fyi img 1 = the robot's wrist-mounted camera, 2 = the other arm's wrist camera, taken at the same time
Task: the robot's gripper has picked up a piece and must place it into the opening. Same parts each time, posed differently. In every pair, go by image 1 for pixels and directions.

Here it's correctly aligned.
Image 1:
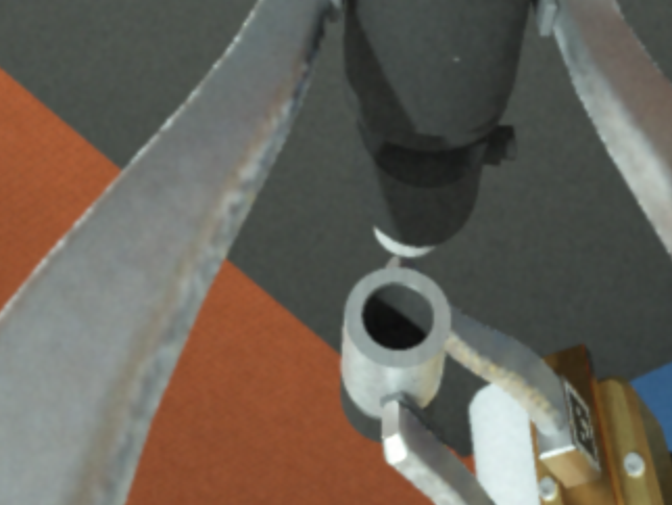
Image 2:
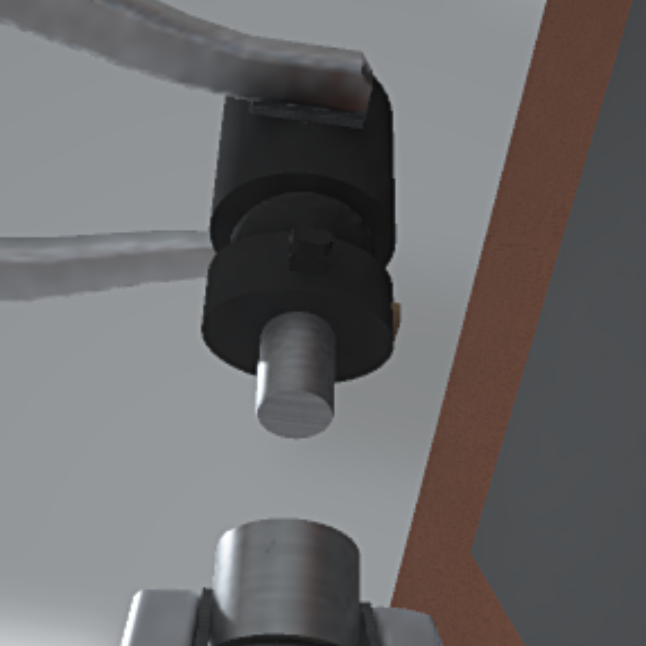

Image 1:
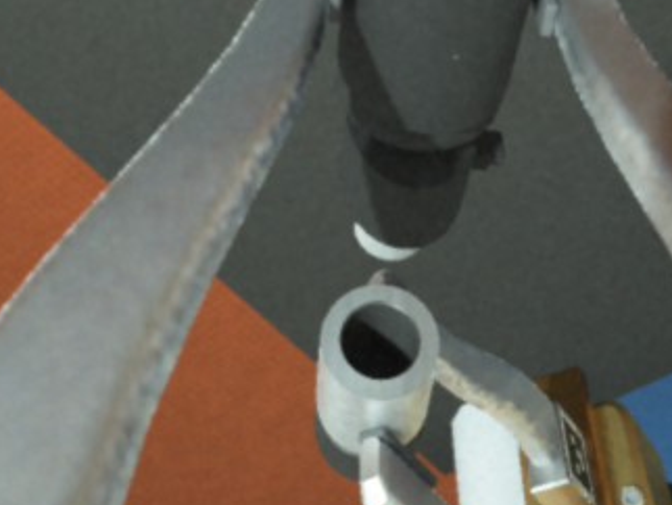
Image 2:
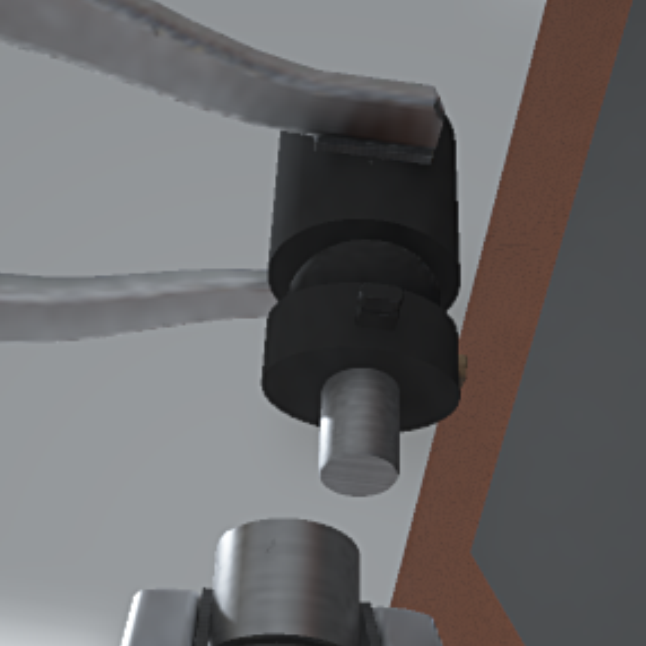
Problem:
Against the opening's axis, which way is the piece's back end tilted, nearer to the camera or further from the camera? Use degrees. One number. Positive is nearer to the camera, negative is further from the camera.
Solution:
-1.0
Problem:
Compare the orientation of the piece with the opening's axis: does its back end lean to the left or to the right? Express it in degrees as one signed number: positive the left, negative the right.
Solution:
-2.1
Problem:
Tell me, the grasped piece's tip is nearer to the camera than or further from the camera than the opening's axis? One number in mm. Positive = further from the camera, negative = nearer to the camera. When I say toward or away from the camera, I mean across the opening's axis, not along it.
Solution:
9
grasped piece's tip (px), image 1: [389, 231]
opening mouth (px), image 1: [380, 338]
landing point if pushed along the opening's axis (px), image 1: [382, 285]

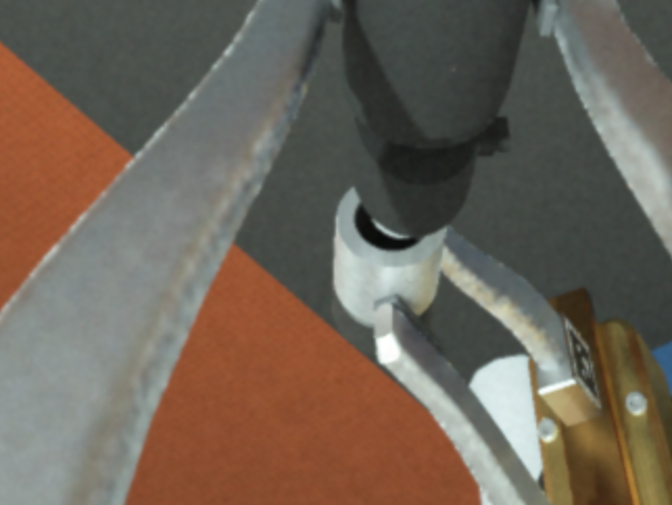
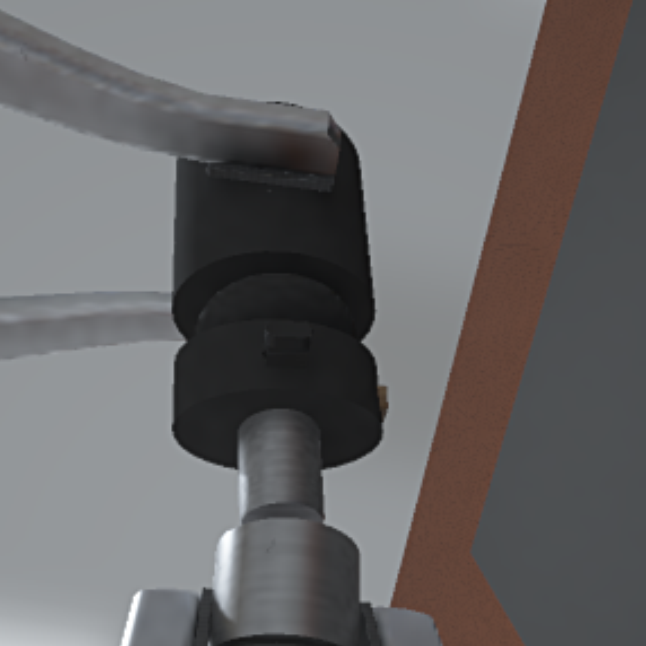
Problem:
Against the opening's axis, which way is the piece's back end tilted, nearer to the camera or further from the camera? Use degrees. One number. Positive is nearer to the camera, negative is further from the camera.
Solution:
4.4
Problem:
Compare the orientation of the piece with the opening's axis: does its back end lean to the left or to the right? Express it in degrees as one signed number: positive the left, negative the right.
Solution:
-1.4
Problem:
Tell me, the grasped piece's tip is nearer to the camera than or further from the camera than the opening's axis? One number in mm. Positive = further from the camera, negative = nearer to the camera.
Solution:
-1
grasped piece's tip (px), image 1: [402, 208]
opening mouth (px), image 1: [391, 218]
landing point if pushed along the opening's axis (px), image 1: [400, 224]
